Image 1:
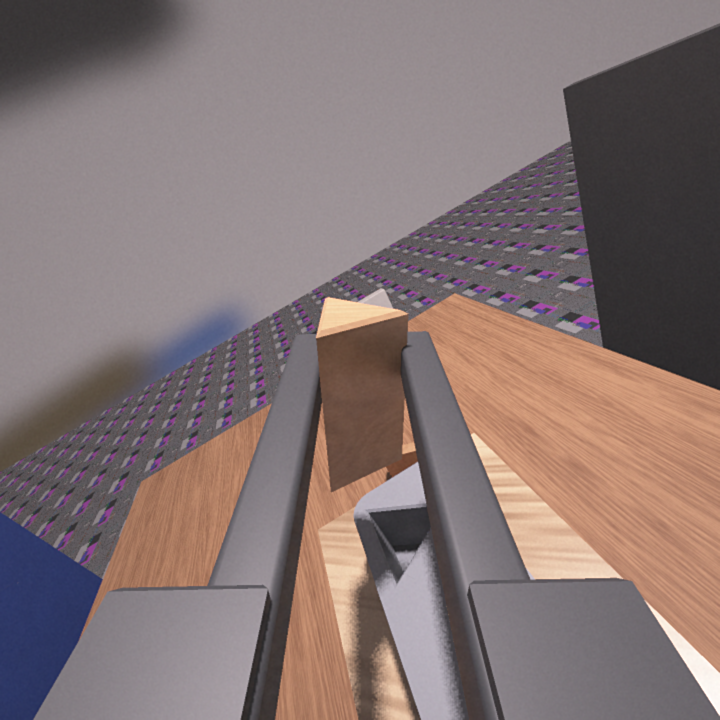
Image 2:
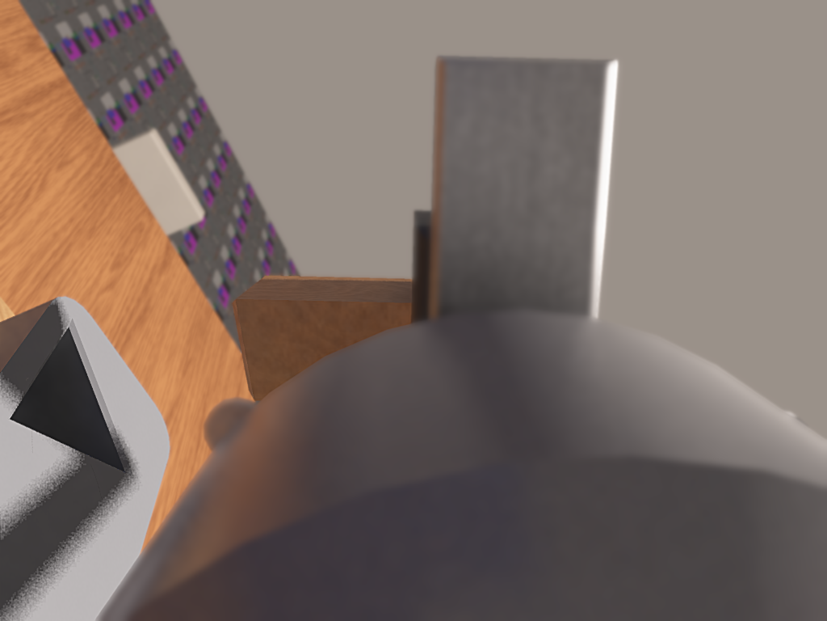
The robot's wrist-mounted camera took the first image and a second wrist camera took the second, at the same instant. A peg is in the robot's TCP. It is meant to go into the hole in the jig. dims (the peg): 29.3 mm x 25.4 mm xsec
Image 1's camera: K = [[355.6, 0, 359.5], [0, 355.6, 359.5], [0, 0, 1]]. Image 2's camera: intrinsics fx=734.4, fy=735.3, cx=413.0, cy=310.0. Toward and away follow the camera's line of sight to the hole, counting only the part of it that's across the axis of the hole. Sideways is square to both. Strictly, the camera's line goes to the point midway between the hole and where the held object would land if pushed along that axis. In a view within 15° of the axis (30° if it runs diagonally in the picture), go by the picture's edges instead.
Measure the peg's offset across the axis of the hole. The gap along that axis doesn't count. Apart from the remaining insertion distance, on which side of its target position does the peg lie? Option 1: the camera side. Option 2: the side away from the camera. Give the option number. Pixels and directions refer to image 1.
2
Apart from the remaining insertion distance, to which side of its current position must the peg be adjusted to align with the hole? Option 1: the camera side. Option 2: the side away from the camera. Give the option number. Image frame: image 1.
1
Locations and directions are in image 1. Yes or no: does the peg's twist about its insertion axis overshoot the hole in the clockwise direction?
Yes
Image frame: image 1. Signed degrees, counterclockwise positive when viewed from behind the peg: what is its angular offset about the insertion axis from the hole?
-17
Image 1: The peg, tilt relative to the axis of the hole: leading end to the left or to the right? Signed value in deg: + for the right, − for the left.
-22
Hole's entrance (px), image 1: (401, 530)
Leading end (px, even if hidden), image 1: (356, 462)
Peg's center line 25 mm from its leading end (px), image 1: (354, 408)
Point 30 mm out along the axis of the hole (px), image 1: (370, 485)
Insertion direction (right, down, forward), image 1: [0.43, 0.78, 0.45]
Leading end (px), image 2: (246, 325)
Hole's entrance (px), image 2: (75, 403)
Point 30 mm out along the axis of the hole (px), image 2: (200, 350)
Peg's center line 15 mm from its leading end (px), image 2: (317, 326)
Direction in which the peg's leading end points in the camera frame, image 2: [-1.00, -0.02, 0.00]
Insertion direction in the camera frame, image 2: [-0.92, 0.38, 0.09]
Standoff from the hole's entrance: 40.5 mm
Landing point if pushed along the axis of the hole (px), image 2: (79, 395)
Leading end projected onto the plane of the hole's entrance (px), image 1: (398, 524)
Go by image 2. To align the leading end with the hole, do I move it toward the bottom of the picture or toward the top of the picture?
Down
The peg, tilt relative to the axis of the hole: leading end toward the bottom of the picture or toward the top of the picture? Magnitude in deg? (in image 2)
24° up
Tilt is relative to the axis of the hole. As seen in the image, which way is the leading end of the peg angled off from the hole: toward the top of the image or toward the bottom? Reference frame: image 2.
top
